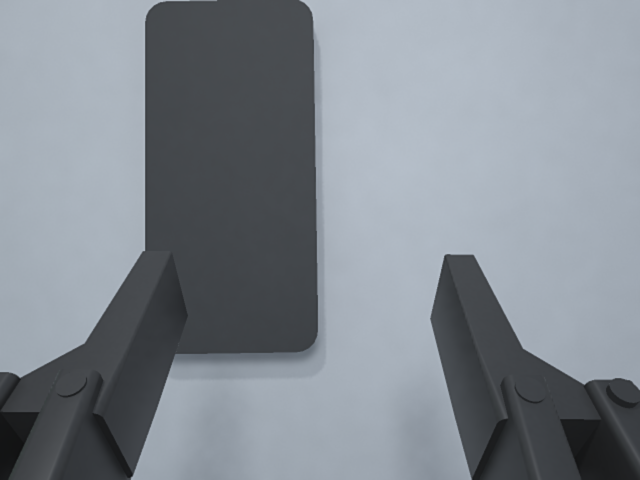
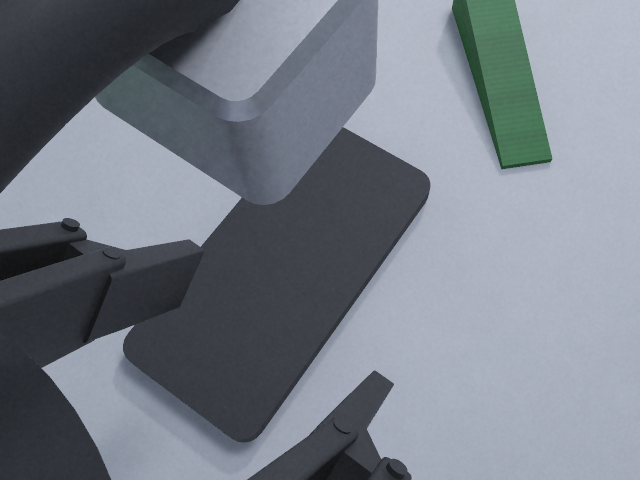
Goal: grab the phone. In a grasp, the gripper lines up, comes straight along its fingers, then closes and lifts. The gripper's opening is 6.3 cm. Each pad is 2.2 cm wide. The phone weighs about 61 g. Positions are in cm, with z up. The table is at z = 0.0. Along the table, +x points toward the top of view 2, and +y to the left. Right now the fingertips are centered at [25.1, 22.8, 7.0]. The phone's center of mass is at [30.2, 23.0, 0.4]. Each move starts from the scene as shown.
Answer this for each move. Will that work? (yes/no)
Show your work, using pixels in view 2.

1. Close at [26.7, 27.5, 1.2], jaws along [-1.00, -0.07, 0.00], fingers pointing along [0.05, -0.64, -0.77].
Open fingertips: [168, 267] and [164, 423]
Their height above the table: 1.2 cm
Way in: clear.
The fingers overlap it by 0.4 cm from their tips.
They meet a corner or a slope.
That's too steep for friction to hold.
Answer: no

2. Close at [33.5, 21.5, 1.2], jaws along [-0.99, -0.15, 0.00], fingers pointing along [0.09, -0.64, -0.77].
Open fingertips: [310, 128] and [331, 254]
Their height above the table: 1.2 cm
Way in: a finger hits the phone at [305, 262].
Answer: no
